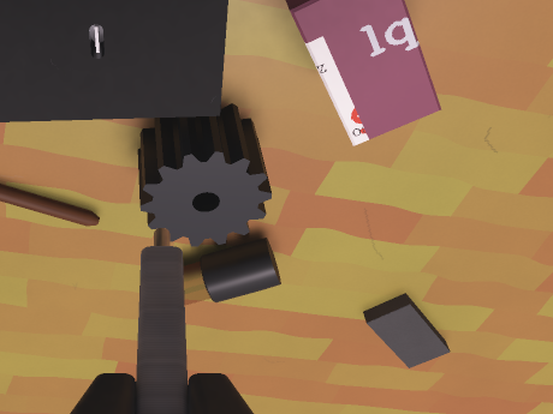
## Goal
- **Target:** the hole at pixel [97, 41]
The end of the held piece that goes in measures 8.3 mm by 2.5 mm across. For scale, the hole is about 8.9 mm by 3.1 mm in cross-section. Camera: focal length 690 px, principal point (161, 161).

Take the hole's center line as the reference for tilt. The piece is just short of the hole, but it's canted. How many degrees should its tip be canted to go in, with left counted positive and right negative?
+3°
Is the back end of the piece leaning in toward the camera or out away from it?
toward
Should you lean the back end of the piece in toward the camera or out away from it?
away
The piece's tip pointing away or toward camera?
away
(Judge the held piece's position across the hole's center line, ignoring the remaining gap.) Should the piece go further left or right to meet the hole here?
left
